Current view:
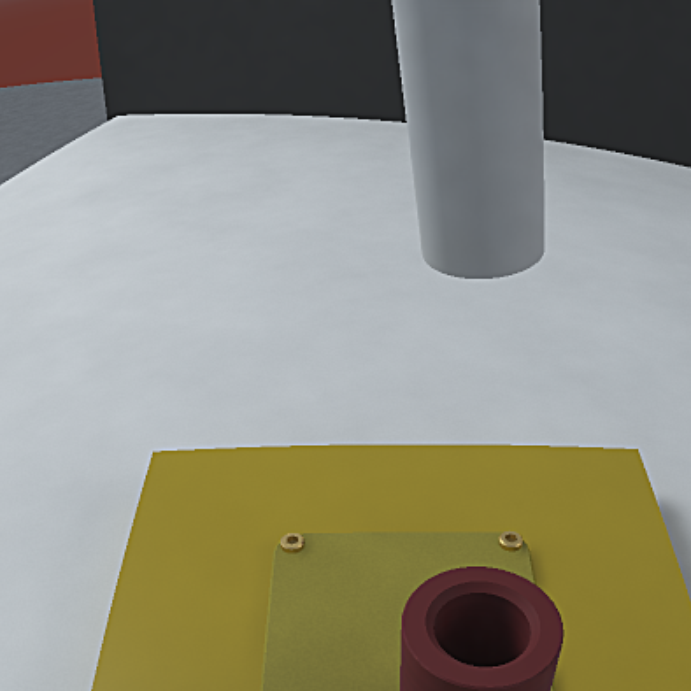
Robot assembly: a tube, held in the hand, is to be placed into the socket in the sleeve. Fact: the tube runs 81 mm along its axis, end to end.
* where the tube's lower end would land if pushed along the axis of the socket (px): (450, 613)
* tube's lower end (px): (483, 248)
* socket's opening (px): (483, 623)
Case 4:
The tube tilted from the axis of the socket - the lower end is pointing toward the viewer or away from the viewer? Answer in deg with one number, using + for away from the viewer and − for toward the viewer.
6
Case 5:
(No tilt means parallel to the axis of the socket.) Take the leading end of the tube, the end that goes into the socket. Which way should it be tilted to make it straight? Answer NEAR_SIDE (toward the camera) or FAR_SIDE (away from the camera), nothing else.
NEAR_SIDE
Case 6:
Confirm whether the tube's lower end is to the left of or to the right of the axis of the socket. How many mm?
6.5 mm left
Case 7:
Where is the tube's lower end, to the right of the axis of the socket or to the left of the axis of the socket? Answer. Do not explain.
left
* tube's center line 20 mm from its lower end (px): (474, 115)
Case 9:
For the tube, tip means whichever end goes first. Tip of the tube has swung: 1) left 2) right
2
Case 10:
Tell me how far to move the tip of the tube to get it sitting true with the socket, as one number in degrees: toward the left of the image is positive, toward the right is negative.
7°
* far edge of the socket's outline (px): (486, 587)
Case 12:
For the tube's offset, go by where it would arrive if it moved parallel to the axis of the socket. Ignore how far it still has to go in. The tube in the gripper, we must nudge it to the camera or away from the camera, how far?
To the camera, 1.4 mm.
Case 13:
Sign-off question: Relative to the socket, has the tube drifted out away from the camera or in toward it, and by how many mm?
Out away from the camera, 1.4 mm
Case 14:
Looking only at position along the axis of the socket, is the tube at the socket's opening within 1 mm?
no
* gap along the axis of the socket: 75.6 mm
